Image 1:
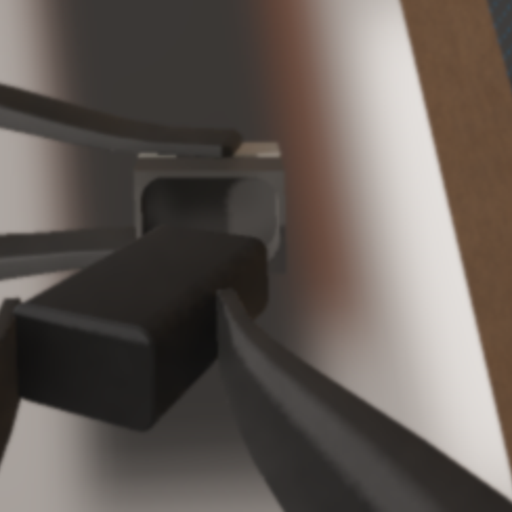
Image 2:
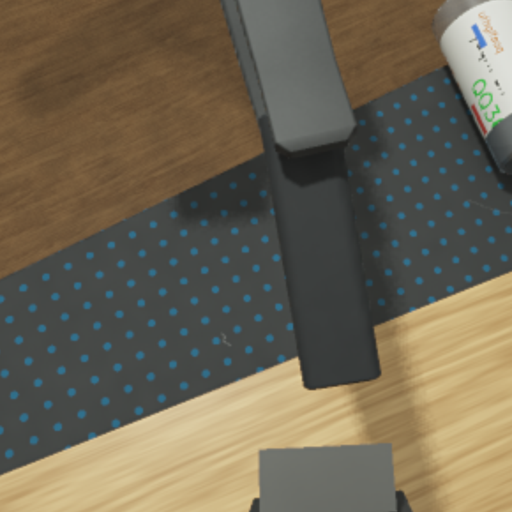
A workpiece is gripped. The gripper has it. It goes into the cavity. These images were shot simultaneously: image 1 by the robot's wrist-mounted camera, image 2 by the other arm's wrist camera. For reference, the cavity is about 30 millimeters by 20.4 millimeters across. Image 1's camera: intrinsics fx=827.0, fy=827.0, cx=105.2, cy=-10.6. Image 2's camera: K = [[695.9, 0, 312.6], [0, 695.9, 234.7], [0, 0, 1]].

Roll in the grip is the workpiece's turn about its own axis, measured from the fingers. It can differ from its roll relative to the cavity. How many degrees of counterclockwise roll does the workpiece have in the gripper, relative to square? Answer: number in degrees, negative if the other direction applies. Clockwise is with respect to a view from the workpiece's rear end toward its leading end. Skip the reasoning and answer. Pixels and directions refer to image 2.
-2
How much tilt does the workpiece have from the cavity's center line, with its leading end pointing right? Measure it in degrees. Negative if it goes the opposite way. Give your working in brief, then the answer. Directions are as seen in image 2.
Leading end at (340, 371)
30 mm back along its center line: (316, 225)
If it were straight, that would be at (332, 232)
The difference has a component of 16.1 px left
At about 4.79 px/mm, that's 16.1 / 4.79 = 3.4 mm
Its rear end leans asin(3.4 / 30) = 7° that way, so its leading end points right
Answer: +7
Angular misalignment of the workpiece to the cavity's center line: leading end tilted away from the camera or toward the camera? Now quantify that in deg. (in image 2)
away, 21°
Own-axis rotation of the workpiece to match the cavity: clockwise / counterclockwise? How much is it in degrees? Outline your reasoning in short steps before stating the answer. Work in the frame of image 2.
Across its leading end, its midline runs from (306, 377) to (374, 365)
Matched to the cavity, that would run from (306, 377) to (374, 365)
So it's rolled about 0°
Answer: 0°
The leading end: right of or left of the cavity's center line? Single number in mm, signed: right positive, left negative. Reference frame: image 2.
+3.6
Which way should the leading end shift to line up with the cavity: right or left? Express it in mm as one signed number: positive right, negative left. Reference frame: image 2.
-3.6
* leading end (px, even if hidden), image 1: (209, 267)
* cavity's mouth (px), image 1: (209, 222)
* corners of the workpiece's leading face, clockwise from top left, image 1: (156, 225), (266, 240), (266, 312), (156, 292)
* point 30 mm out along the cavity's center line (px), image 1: (207, 282)
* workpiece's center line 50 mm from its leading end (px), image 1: (84, 361)
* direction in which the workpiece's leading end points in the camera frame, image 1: [0.48, 0.01, 0.88]
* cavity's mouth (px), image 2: (326, 450)
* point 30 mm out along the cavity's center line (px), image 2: (319, 300)
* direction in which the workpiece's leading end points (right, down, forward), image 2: [0.16, 0.99, 0.02]
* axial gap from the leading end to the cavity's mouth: 15.1 mm
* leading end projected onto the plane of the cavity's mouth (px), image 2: (345, 449)
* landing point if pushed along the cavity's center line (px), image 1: (210, 238)
